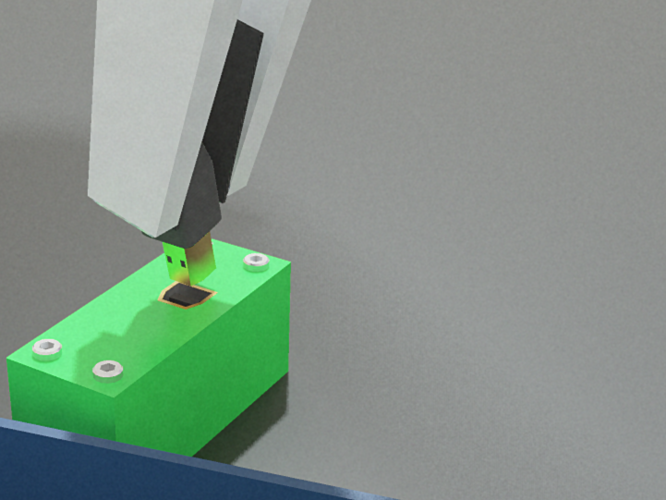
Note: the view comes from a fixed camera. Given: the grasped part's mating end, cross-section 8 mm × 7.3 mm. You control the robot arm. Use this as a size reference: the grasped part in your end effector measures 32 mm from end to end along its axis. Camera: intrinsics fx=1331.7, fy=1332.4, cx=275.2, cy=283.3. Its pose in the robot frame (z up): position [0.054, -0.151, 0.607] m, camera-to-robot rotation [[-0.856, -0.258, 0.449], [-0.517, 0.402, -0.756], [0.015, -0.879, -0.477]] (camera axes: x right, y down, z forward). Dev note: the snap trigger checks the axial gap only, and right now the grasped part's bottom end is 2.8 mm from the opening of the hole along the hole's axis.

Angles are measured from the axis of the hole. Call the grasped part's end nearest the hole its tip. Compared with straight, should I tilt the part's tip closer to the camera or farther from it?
Closer to the camera.

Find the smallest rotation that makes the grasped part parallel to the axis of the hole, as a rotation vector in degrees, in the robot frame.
[12, -1, 0]

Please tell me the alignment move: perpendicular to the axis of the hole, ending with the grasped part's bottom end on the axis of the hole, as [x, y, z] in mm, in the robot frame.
[-1.3, 4.2, 0.0]

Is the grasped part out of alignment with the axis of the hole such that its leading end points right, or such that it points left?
Right

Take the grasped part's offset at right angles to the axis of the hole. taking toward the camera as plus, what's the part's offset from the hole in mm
-4.2 mm

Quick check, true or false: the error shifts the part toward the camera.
False

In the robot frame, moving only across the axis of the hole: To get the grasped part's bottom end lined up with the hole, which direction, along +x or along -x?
-x

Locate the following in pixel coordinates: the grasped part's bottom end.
[191, 273]

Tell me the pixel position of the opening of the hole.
[184, 295]

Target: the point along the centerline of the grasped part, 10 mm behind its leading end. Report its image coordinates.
[183, 235]

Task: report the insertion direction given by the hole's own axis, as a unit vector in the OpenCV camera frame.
[-0.02, 0.88, 0.48]

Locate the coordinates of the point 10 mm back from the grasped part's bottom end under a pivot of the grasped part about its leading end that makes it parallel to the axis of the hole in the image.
[190, 230]

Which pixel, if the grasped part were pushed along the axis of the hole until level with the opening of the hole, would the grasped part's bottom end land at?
[191, 285]
